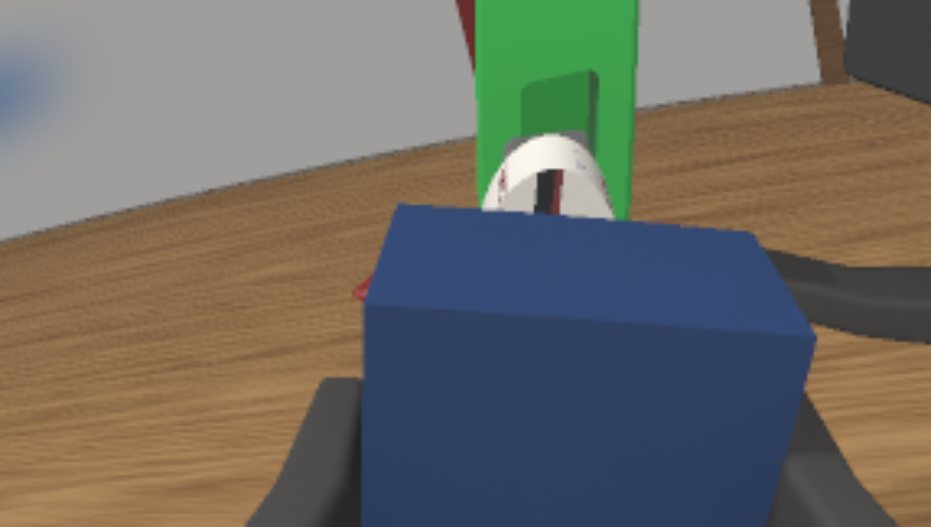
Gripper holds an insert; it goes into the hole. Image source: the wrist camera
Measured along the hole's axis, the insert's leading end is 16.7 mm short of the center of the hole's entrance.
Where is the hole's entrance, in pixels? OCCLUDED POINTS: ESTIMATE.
[558, 130]

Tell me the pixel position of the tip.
[540, 187]

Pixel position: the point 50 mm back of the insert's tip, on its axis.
[552, 331]

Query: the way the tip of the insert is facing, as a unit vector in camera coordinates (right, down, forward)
[0.00, -0.55, 0.84]

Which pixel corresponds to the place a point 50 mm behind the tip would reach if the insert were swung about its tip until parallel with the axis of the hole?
[552, 331]

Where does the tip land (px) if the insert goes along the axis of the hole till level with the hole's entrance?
[537, 154]

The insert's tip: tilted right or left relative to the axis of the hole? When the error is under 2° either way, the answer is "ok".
ok

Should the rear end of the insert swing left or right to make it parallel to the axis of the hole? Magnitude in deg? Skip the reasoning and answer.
0°

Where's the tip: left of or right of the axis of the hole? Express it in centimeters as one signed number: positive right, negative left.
-0.45

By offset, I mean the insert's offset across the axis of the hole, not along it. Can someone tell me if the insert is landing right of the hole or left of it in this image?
It's landing left of it.

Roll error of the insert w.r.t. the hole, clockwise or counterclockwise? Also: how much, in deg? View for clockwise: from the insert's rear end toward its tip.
clockwise, 5°

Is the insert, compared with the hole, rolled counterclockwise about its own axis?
no

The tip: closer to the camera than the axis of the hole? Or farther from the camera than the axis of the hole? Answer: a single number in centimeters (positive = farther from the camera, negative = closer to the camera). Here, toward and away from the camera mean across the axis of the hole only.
0.43

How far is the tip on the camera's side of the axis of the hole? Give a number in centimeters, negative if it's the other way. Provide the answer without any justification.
-0.43

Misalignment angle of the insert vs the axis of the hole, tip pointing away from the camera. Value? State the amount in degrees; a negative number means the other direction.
0
